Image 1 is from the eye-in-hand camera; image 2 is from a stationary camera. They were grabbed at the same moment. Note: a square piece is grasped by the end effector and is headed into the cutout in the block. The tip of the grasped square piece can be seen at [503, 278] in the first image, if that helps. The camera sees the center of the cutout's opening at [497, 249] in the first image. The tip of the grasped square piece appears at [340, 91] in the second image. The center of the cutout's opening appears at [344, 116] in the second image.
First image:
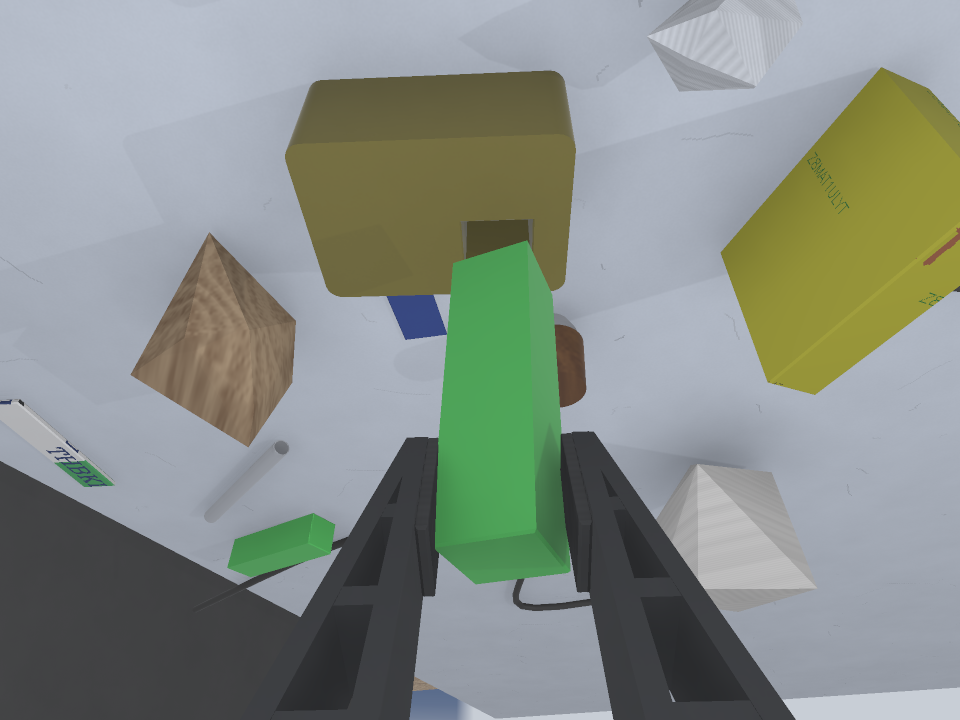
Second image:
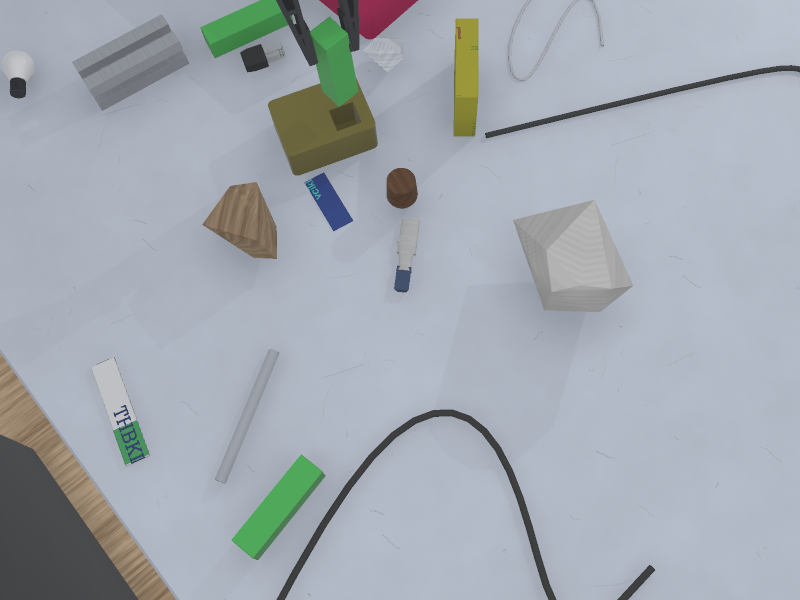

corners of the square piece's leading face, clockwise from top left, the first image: [455, 262], [525, 241], [549, 292], [484, 310]
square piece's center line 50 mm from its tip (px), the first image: [503, 457]
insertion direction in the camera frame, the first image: [0.01, -0.77, 0.64]
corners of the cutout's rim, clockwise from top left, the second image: [328, 110], [352, 101], [361, 122], [337, 130]
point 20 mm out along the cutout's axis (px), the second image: [342, 101]
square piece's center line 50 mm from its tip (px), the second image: [331, 51]
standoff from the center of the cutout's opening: 20.3 mm
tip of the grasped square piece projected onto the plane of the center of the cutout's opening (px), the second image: [343, 106]
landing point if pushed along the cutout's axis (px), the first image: [502, 225]
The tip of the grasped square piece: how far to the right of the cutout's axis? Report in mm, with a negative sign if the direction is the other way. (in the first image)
+1.5
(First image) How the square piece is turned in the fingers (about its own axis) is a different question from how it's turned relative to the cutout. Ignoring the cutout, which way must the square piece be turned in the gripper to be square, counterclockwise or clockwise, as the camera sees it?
It must be turned clockwise in the gripper.
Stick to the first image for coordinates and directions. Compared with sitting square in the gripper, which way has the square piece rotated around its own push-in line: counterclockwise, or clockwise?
It has rotated counterclockwise, by 20 degrees.
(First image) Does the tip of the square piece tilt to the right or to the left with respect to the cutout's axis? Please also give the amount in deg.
right, 1°
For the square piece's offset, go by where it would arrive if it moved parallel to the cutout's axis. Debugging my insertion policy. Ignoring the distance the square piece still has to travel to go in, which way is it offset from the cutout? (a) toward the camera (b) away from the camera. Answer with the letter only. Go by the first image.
a
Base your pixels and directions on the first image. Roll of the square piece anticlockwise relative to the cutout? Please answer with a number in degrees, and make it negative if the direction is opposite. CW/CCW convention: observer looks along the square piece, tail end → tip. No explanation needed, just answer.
+20
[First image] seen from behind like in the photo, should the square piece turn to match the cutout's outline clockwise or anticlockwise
clockwise
